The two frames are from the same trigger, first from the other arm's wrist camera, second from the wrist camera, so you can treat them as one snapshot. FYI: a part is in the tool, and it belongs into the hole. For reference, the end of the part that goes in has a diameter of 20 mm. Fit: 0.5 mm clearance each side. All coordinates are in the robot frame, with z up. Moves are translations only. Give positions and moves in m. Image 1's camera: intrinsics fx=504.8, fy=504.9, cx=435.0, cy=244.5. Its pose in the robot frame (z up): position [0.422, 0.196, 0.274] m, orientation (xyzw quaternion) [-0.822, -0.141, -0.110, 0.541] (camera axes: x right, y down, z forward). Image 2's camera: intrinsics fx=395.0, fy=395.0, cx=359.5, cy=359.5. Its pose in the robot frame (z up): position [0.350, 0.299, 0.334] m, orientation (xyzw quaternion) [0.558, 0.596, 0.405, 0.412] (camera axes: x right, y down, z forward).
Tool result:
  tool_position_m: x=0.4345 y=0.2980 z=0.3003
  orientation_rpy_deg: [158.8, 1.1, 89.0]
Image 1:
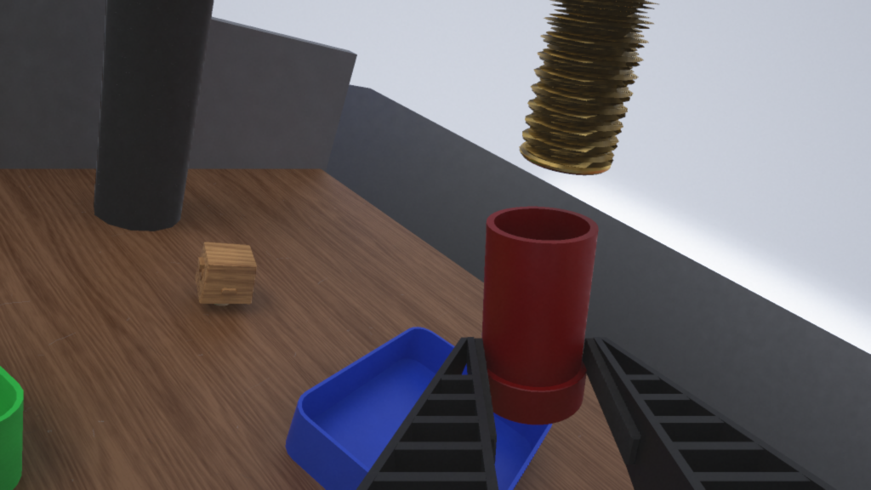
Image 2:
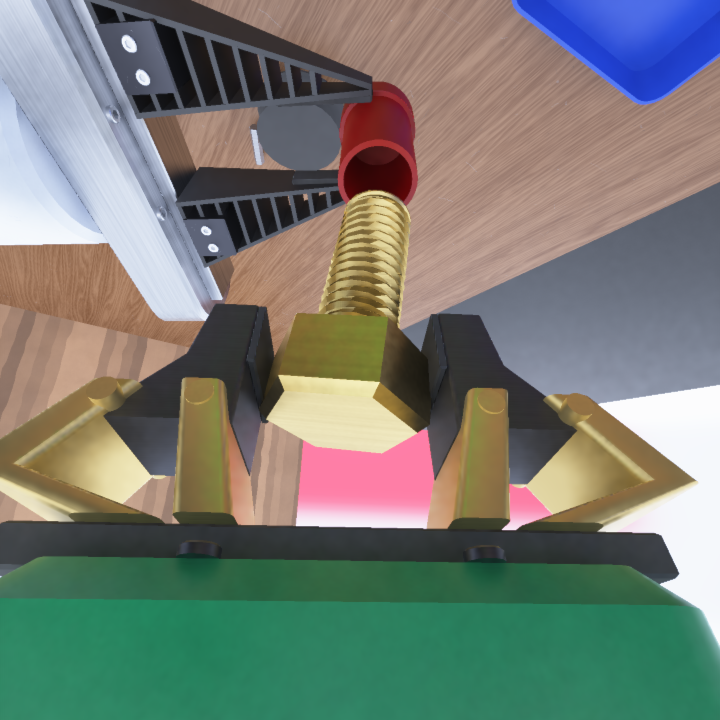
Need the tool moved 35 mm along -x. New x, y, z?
x=0.3995 y=0.2980 z=0.3003
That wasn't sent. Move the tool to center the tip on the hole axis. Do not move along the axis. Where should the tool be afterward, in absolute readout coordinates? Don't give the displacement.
x=0.4311 y=0.2978 z=0.2991
